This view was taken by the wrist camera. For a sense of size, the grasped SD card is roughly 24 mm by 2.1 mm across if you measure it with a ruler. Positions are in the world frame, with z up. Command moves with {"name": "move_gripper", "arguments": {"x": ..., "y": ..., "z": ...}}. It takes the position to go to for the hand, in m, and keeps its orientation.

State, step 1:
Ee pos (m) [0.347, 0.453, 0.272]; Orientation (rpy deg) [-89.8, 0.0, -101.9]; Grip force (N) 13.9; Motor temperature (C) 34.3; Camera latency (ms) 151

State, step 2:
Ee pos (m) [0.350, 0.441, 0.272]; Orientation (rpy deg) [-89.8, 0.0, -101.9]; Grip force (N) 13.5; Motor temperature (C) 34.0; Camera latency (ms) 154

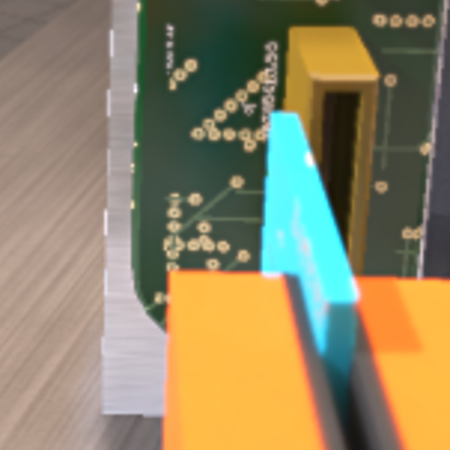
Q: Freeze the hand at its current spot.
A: {"name": "move_gripper", "arguments": {"x": 0.350, "y": 0.441, "z": 0.272}}
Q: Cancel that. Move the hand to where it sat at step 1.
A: {"name": "move_gripper", "arguments": {"x": 0.347, "y": 0.453, "z": 0.272}}
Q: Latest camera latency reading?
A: 154 ms
